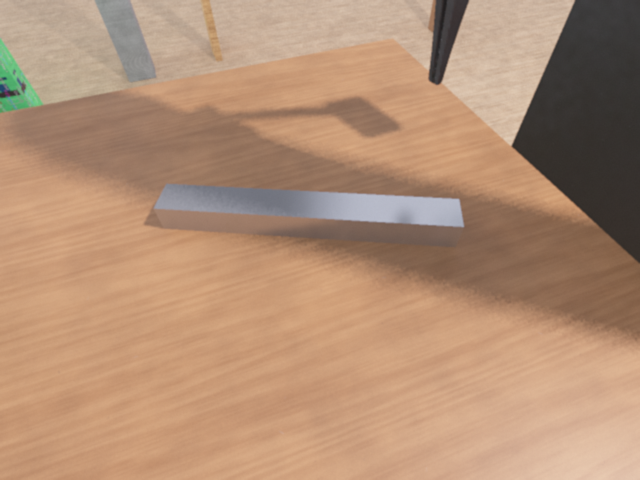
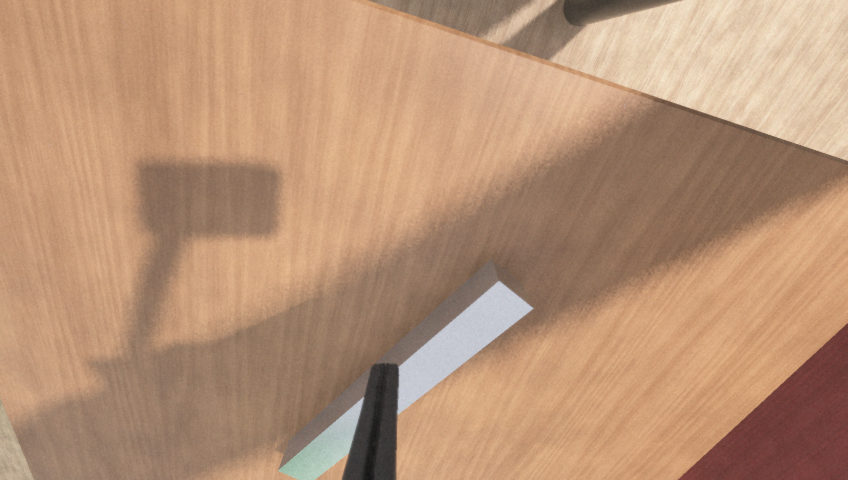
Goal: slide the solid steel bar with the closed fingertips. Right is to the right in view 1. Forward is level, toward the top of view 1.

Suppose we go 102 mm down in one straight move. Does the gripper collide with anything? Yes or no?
Yes
